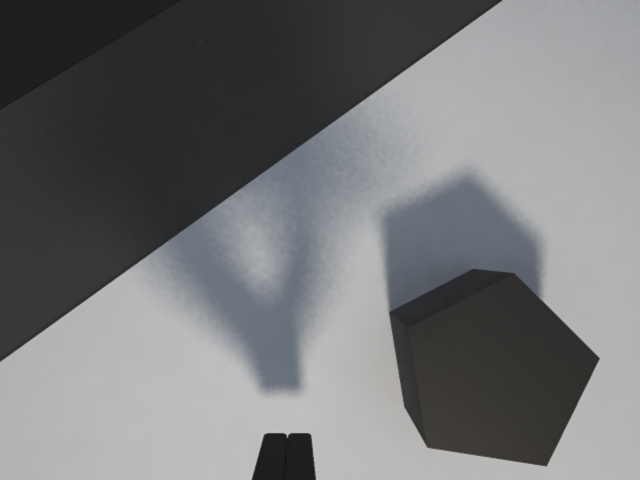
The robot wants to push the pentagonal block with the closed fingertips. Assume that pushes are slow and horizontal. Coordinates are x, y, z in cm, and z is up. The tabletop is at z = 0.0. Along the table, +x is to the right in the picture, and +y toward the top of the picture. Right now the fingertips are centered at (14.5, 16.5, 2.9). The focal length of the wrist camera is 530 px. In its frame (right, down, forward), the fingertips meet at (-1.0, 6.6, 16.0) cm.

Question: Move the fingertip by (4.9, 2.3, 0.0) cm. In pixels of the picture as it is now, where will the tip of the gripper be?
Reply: (449, 380)

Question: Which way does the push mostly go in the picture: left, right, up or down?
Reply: right

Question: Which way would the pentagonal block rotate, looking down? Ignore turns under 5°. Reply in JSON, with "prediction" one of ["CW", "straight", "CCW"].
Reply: {"prediction": "straight"}

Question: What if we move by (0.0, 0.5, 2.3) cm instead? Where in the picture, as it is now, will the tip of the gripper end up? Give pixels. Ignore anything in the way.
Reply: (283, 474)

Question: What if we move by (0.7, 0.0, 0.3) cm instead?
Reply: (311, 462)

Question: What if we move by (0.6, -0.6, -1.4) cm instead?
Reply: (309, 460)

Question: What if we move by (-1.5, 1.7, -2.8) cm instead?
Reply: (251, 380)
